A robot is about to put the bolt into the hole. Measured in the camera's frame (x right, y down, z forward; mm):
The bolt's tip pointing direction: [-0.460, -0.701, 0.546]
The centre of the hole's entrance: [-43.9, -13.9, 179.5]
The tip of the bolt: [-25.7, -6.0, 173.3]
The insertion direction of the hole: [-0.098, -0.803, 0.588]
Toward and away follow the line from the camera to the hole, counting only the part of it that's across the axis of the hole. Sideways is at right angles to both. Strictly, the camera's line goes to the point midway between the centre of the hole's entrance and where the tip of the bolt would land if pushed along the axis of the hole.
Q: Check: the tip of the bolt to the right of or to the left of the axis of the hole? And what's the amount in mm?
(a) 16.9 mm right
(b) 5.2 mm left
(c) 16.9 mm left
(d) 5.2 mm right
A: a

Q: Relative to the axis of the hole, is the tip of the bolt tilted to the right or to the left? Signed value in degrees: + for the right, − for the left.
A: -21

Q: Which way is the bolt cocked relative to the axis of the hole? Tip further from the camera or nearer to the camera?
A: further

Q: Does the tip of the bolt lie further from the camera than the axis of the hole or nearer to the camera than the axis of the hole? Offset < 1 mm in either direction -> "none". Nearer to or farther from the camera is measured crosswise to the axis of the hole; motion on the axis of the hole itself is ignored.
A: nearer
